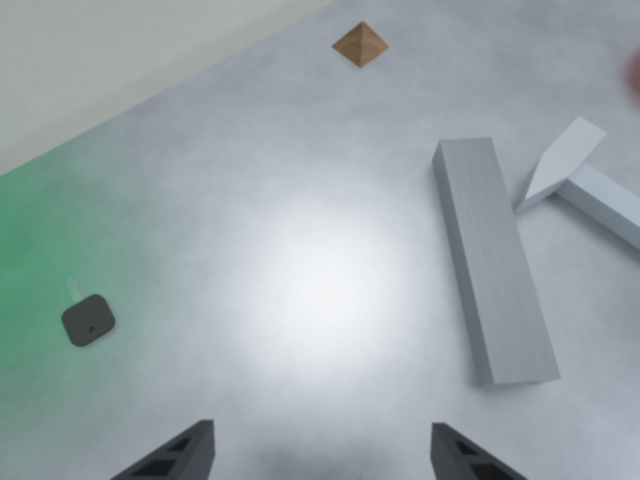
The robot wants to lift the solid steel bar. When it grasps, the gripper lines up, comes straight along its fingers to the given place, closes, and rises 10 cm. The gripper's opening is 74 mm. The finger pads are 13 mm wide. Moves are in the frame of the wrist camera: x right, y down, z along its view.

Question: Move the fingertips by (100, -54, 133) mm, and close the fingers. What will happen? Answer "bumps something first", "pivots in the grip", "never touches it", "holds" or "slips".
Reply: holds

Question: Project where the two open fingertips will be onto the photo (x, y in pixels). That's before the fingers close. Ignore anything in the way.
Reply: (416, 261) and (528, 262)

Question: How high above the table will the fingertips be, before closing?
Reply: 9 mm

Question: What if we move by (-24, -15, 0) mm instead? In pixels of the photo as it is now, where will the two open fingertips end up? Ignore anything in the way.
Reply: (145, 393) and (361, 395)
